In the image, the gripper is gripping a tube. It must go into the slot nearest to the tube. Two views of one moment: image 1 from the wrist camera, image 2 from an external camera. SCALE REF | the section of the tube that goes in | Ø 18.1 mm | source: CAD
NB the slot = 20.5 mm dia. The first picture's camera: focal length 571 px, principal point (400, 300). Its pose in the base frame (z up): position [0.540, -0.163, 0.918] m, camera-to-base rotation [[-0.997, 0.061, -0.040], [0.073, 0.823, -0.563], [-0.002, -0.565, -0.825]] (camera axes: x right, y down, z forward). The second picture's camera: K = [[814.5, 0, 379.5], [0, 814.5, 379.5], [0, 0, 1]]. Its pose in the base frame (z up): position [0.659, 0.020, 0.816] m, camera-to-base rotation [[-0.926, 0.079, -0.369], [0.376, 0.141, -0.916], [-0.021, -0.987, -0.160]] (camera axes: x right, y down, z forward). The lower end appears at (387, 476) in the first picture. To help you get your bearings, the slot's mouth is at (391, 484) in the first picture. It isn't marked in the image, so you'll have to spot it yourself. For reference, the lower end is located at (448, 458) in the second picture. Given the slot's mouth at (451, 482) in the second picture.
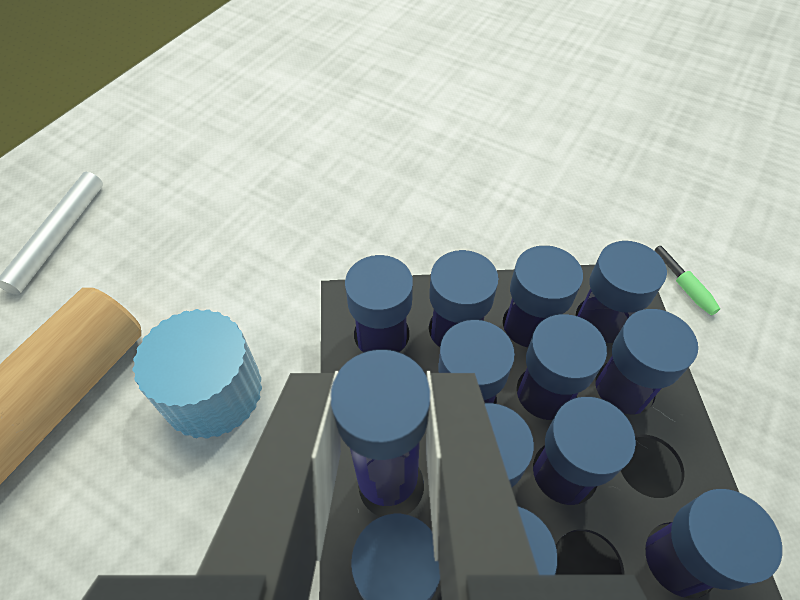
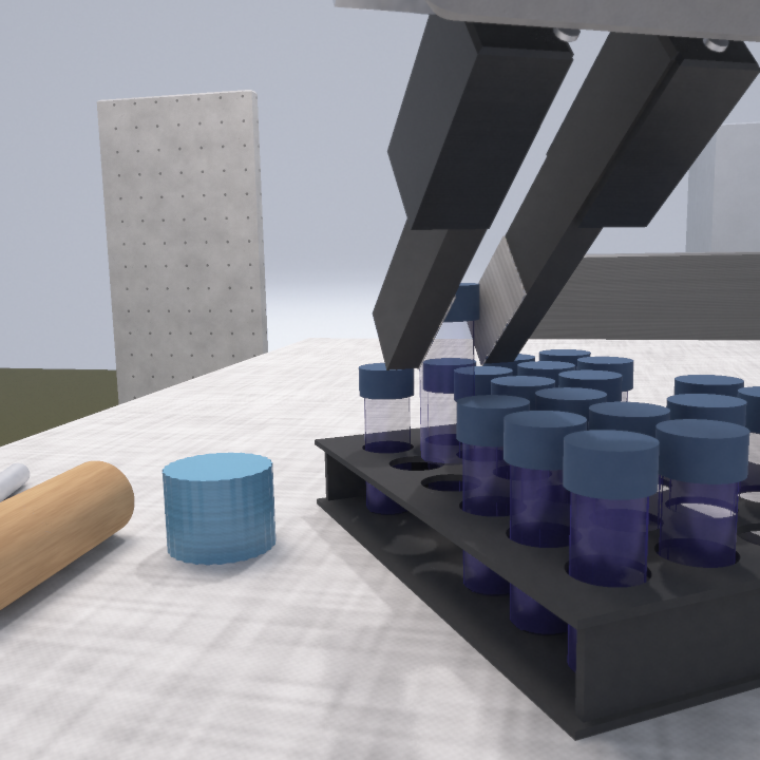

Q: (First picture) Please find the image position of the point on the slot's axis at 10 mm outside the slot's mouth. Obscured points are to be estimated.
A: (390, 474)
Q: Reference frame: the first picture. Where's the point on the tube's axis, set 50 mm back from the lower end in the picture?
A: (381, 408)
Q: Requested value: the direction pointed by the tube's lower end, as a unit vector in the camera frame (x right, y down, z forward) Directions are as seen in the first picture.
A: [0.01, 0.56, 0.83]
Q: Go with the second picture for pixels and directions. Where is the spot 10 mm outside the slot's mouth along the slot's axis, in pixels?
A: (451, 453)
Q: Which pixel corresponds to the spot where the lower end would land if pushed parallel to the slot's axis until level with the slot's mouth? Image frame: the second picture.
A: (448, 482)
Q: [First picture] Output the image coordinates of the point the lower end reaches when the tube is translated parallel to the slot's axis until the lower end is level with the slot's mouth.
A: (388, 484)
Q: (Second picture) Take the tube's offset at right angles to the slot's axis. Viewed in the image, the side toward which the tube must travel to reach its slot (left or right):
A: Right
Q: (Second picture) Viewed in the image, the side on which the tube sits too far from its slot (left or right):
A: Left
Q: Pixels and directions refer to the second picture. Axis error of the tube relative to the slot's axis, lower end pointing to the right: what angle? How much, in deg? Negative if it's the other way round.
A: 0
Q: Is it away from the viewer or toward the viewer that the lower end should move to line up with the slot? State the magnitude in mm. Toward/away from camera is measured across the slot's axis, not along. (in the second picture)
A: away, 0.3 mm
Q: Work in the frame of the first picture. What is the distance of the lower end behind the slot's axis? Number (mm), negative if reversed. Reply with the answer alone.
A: 0.2
